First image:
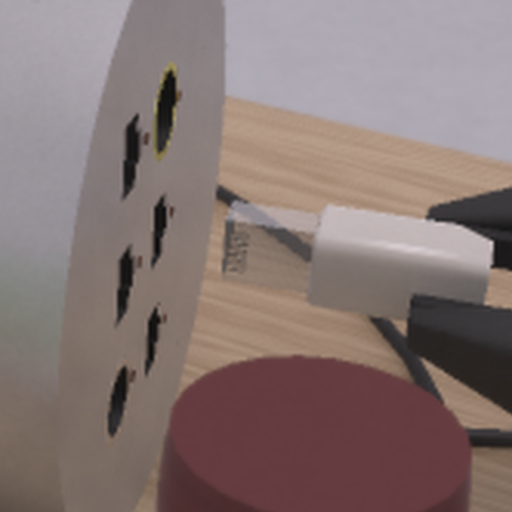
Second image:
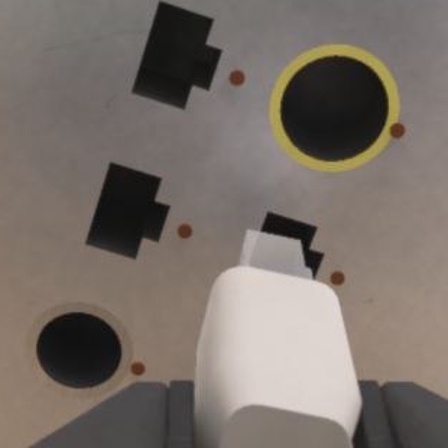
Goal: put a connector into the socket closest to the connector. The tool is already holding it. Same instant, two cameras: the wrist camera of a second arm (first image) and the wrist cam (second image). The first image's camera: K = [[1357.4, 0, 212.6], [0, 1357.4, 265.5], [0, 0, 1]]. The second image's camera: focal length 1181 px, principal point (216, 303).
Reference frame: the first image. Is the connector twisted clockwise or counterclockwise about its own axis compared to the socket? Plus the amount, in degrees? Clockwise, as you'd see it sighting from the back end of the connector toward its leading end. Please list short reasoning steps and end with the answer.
Across its leading end, its midline runs from (225, 269) to (229, 210)
Matched to the socket, that would run from (224, 271) to (230, 208)
So it's rolled about 5° counterclockwise
Answer: 5 degrees counterclockwise
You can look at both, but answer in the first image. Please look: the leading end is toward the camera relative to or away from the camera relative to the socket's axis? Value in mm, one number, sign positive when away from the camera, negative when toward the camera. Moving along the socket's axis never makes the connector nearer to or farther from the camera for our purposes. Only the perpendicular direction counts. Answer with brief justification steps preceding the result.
The first image: leading end at (227, 240), socket at (158, 230)
The second image: leading end at (262, 277), socket at (277, 259)
Let g be the gap along the axis, d the offset away from the first image's camera, and s the offset downward in the first image
s ≈ -0.3 mm
In the first image it looks 11.7 mm out along the axis: 0.98 g + 0.21 d = 11.7
In the second image it looks 1.9 mm out along the axis: 0.38 g + 0.72 d + 0.58 s = 1.9
Solving: g = 12.8 mm, d = -3.9 mm
Answer: -3.9
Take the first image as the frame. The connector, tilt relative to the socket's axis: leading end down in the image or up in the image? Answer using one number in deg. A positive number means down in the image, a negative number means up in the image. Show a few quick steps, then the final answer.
Leading end at (227, 240)
30 mm back along its center line: (406, 269)
If it were straight, that would be at (406, 269)
The difference has a component of 0.0 px down in the image
At about 6.1 px/mm, that's 0.0 / 6.1 = 0.0 mm
Its back end leans asin(0.0 / 30) = 0° that way
Answer: 0
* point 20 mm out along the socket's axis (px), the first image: (272, 249)
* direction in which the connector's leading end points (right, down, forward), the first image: [-0.97, -0.16, 0.16]
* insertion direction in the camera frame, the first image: [-0.97, -0.16, 0.16]
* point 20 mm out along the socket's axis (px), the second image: (285, 322)
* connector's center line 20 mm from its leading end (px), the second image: (268, 349)
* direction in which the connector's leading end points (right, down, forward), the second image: [0.00, -0.41, 0.91]
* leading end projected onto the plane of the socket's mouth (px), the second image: (259, 239)
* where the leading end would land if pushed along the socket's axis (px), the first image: (153, 228)
